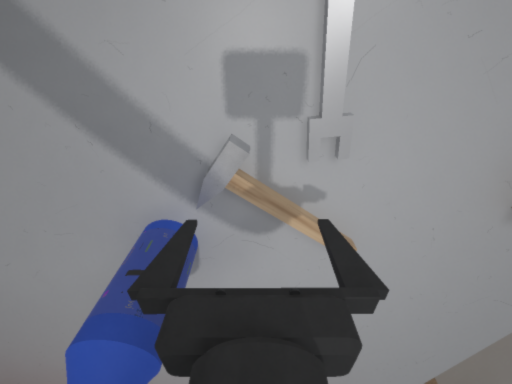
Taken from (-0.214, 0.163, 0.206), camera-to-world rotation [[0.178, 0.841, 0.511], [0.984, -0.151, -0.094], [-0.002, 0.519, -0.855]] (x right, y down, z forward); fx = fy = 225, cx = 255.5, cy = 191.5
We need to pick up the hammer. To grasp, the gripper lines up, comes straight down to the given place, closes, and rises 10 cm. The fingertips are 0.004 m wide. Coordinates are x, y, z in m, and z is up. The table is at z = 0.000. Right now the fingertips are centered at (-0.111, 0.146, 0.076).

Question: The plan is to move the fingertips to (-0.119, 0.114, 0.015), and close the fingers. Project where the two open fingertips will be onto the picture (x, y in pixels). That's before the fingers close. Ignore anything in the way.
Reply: (177, 179) and (269, 178)

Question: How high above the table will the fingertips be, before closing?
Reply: 0.015 m

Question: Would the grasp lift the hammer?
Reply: Yes.
